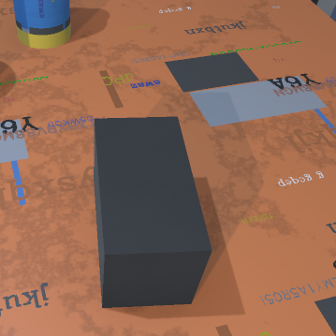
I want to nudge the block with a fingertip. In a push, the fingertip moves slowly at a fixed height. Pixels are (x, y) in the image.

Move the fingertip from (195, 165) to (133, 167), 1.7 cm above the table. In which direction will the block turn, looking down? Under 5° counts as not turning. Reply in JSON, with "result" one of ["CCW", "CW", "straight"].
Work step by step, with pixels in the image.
In the image, it goes mostly left.
The center of mass is at (141, 208). Projected to the push's height, it's at (139, 220).
The push's line passes above the center of mass.
Pushing left, above the center of mass, turns it counterclockwise.
Answer: {"result": "CCW"}
